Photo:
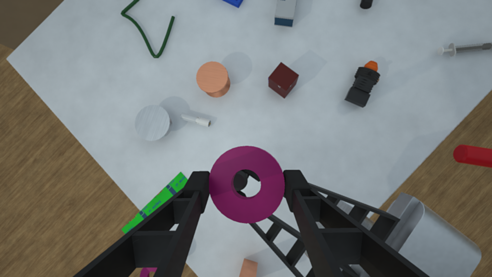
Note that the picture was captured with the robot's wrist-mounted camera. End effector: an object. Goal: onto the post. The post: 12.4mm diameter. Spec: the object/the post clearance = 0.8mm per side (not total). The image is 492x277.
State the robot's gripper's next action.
Tilt the object's back end 8 deg to the right, pivoting on its leading end. Move the object 5.9 mm to the left and 2.8 mm toward the bottom of the picture. Then guide it straight on.
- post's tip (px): (237, 180)
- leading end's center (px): (247, 182)
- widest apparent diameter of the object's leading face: 74 px
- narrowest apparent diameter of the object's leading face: 72 px
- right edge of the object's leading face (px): (284, 183)
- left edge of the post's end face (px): (230, 180)
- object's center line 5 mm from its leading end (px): (245, 184)
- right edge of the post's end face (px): (244, 180)
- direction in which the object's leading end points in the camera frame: [0.14, 0.03, 0.99]
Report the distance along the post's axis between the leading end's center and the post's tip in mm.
Can't tell exactly from nearly end-on: about 14 to 29 mm. A look from the side would settle it.
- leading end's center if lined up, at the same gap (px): (235, 188)
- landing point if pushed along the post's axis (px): (247, 176)
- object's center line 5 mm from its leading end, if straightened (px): (247, 184)
